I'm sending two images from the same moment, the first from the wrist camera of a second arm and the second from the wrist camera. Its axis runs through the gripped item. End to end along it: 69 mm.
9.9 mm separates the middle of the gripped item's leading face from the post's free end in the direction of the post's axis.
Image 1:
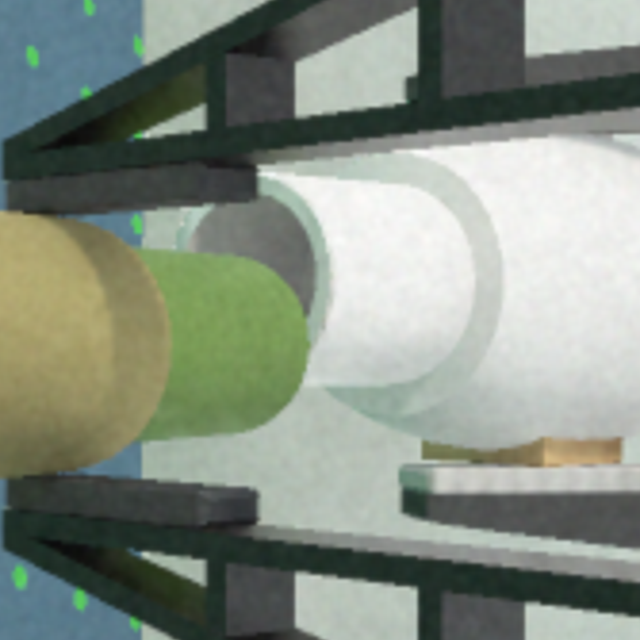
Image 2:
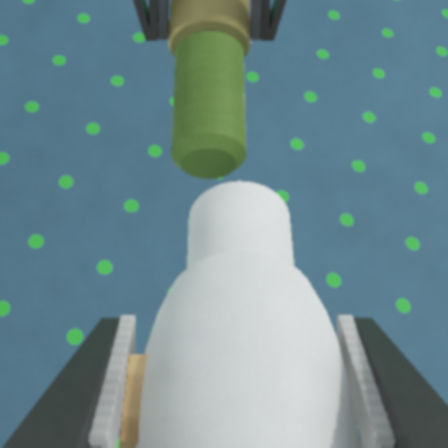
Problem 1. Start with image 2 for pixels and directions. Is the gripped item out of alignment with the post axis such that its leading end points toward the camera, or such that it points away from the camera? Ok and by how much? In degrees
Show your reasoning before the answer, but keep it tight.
If it were straight, the gripped item would be seen about 60° from end-on
It's seen about 44° from end-on
Its tail end leans 60 - 44 = 16° toward the camera, so its leading end points away from the camera
So: Away, 16°
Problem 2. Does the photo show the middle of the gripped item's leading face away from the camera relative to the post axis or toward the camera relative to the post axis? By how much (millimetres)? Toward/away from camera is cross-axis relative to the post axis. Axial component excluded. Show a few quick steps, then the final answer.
Image 2: leading end at [239, 219], post at [208, 164]
Image 1: leading end at [246, 278], post at [234, 344]
Let g be the gap along the axis, d the offset away from image 2's camera, and s the offset to the right in image 2
s ≈ 5.8 mm
In image 2 it looks 10.1 mm out along the axis: 0.84 g + 0.55 d - 0.01 s = 10.1
In image 1 it looks 1.1 mm out along the axis: 0.41 g - 0.91 d + 0.01 s = 1.1
Solving: g = 9.9 mm, d = 3.3 mm
So: Away, 3.3 mm
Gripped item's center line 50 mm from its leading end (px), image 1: [562, 291]
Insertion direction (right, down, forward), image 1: [-0.58, 0.00, -0.81]
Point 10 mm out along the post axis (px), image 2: [208, 210]
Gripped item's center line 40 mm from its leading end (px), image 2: [243, 411]
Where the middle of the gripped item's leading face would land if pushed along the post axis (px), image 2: [238, 173]
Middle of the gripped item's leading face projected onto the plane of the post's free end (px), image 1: [197, 275]
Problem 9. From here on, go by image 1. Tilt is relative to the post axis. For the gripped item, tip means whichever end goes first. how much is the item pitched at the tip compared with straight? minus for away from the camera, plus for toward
-16°
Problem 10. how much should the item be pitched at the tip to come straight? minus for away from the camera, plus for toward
+16°
